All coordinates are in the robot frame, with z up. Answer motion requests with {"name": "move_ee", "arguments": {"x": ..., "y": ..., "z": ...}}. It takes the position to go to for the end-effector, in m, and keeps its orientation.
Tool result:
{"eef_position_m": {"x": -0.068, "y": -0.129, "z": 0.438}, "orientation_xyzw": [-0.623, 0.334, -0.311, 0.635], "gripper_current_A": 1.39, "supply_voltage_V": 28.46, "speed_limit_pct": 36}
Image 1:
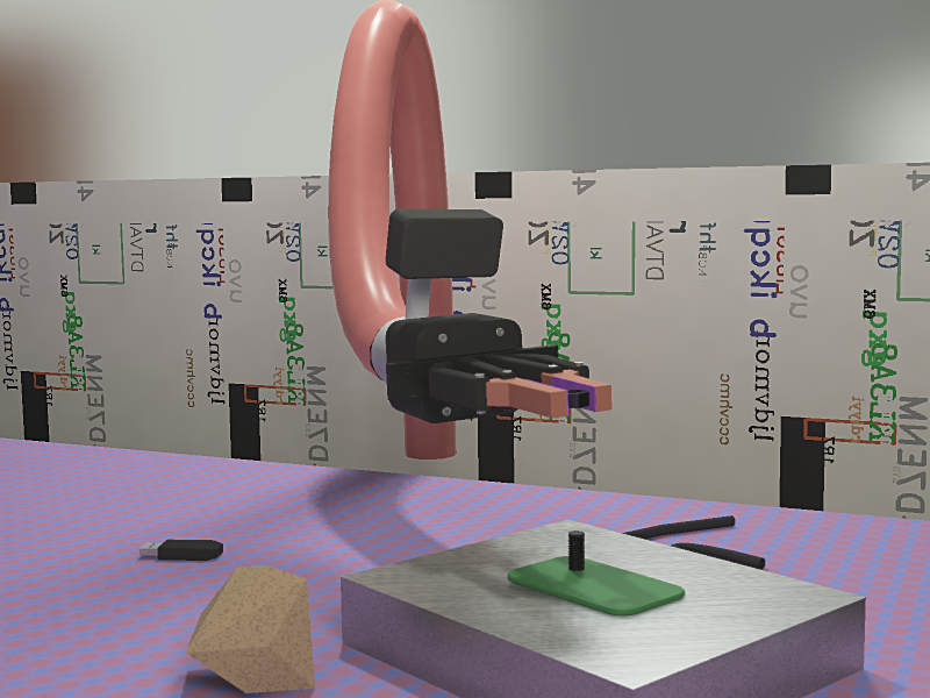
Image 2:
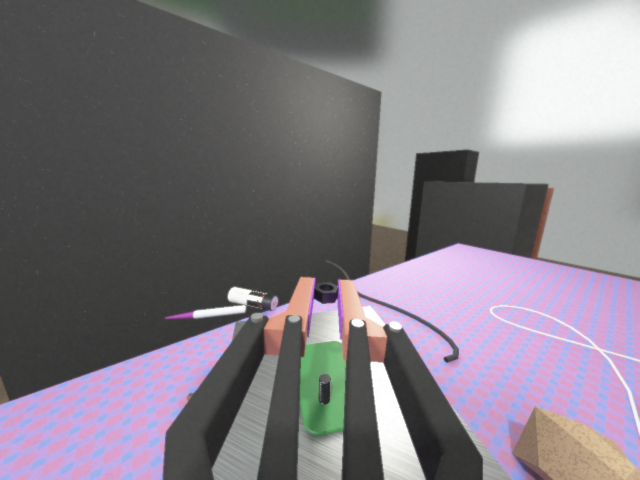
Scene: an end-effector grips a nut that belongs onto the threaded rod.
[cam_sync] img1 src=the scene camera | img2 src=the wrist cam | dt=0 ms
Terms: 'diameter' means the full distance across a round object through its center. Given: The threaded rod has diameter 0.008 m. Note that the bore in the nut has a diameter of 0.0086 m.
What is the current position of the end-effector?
{"x": -0.068, "y": -0.129, "z": 0.438}
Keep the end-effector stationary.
{"name": "move_ee", "arguments": {"x": -0.068, "y": -0.129, "z": 0.438}}
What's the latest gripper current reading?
1.39 A
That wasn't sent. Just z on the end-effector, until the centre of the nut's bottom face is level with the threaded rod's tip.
{"name": "move_ee", "arguments": {"x": -0.068, "y": -0.129, "z": 0.379}}
